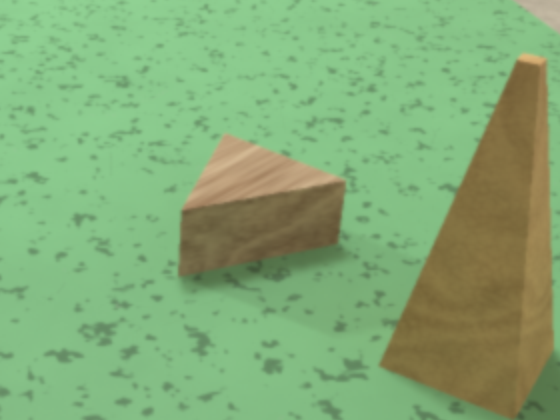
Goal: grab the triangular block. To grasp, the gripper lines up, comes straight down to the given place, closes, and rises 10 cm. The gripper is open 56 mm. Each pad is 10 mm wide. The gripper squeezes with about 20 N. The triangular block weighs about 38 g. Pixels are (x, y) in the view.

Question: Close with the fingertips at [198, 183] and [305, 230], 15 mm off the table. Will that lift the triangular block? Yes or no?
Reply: Yes
